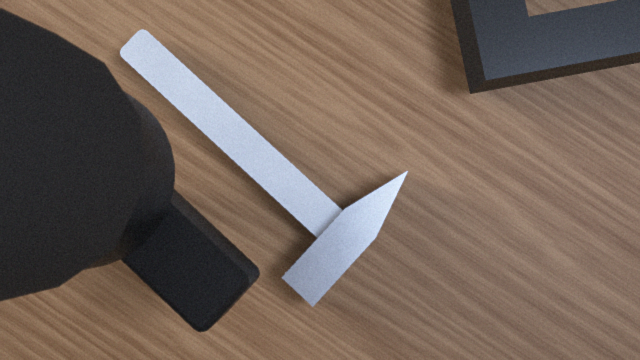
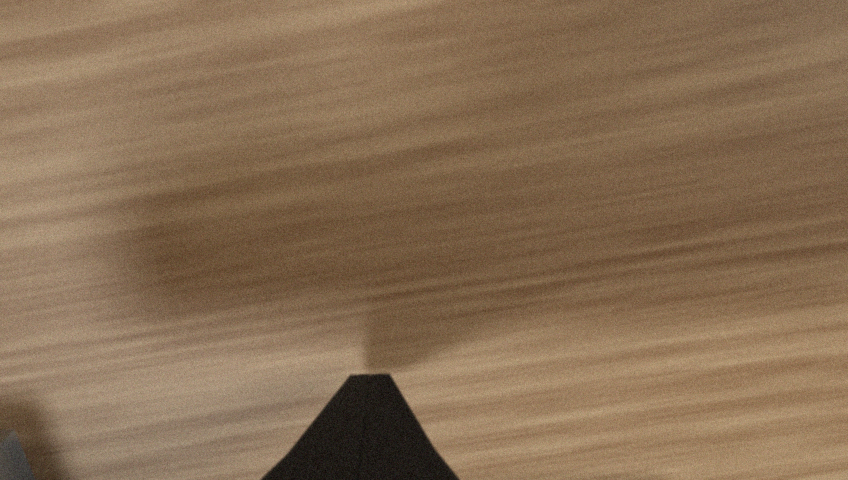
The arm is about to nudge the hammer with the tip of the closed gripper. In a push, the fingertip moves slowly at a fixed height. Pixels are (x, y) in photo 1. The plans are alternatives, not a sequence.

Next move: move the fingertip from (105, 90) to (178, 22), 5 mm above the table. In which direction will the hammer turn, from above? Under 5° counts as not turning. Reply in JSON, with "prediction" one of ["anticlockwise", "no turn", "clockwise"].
{"prediction": "clockwise"}

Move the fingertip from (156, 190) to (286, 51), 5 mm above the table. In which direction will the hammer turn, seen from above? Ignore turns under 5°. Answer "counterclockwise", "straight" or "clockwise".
clockwise

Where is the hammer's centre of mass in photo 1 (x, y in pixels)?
(329, 230)

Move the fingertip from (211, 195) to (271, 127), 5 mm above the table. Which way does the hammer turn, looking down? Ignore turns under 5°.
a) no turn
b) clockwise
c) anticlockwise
b

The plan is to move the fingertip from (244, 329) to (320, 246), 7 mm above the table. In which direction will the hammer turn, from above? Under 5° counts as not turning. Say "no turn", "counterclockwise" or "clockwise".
no turn

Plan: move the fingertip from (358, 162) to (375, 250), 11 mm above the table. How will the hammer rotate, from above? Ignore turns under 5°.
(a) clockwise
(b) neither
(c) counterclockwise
a

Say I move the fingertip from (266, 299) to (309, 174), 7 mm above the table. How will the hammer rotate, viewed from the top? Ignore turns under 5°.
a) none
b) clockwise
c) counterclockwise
b

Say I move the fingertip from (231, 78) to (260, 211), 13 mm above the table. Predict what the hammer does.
It slides, and turns counterclockwise by about 40° (seen from above).

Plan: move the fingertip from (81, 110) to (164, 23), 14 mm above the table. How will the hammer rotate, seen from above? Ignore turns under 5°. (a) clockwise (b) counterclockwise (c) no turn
a
